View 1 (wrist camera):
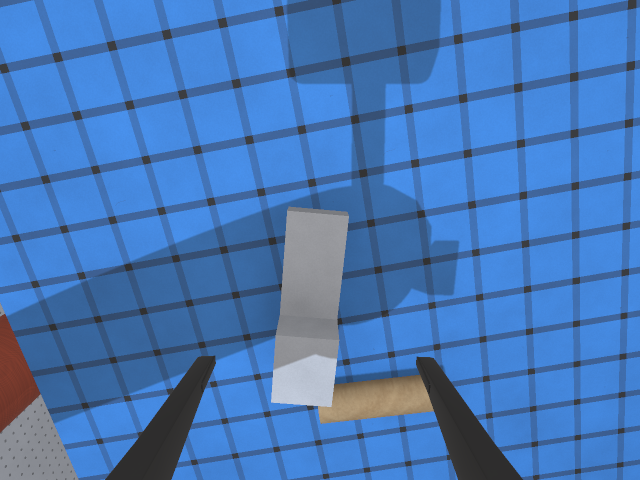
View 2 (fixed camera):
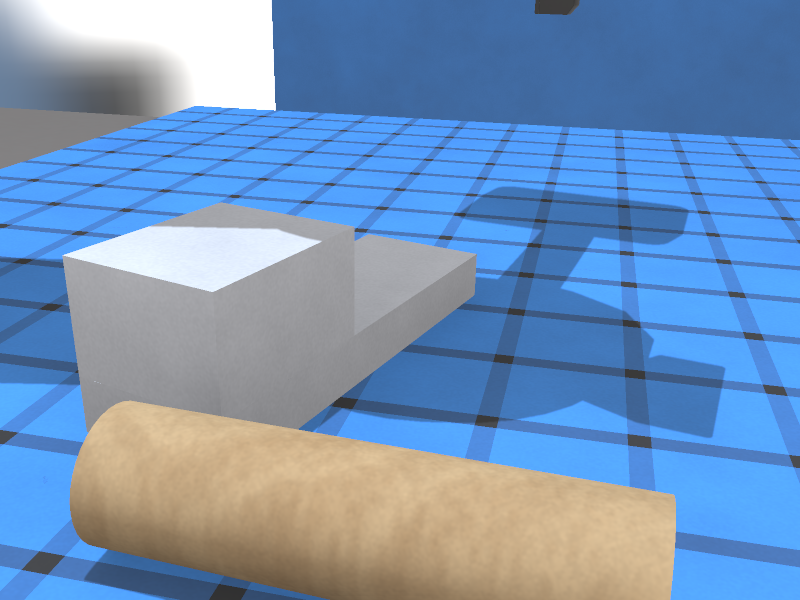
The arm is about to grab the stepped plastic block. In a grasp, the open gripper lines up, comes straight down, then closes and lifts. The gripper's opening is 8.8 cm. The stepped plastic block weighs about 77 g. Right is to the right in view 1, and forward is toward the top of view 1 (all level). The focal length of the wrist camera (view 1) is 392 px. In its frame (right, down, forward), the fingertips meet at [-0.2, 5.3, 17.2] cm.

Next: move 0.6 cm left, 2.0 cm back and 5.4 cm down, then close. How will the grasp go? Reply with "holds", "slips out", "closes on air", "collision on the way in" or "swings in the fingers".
holds
